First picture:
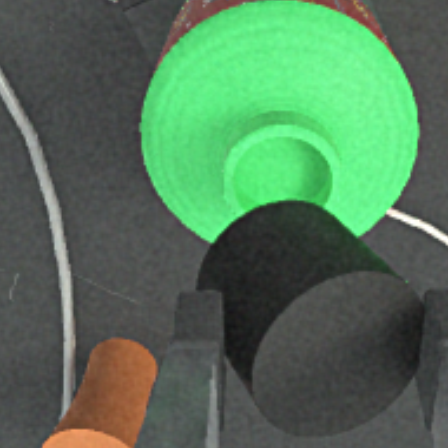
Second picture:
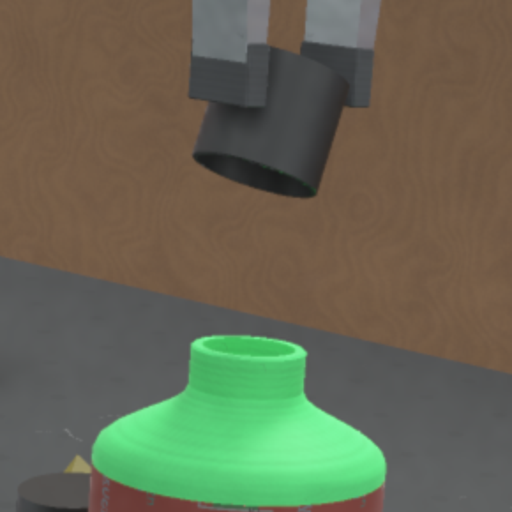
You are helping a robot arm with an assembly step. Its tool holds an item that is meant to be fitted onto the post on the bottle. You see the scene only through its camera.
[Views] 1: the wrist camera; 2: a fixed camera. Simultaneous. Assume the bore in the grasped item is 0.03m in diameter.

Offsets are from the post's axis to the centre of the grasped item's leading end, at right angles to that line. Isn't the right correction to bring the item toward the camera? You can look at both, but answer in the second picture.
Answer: No
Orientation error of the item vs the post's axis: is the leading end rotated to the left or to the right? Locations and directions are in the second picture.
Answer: Left
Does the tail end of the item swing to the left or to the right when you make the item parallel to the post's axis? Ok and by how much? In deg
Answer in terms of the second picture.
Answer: Left, 13°
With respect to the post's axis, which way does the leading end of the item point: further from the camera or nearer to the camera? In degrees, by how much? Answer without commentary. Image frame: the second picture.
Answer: Nearer, 18°
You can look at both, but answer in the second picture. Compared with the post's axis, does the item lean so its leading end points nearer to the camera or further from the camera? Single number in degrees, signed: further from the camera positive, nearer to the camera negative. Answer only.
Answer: -18
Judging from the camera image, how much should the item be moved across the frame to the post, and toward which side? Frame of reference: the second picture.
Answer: 1.9 mm toward the right
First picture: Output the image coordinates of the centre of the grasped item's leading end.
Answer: [276, 277]
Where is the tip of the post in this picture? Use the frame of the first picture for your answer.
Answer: [282, 182]
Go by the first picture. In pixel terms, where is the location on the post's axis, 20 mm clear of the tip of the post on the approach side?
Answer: [284, 221]
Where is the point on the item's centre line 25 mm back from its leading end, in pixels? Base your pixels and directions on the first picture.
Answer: [332, 344]
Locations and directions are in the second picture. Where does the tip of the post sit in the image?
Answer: [249, 346]
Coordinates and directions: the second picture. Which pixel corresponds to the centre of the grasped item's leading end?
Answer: [254, 175]
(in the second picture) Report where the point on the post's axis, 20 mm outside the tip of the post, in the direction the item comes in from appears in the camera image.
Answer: [254, 271]
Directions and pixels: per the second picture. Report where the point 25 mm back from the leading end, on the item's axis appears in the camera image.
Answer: [282, 84]
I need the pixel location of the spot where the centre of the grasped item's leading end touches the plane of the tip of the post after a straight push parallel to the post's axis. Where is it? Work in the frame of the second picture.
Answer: [241, 347]
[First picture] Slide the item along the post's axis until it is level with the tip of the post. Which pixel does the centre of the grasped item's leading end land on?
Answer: [273, 180]
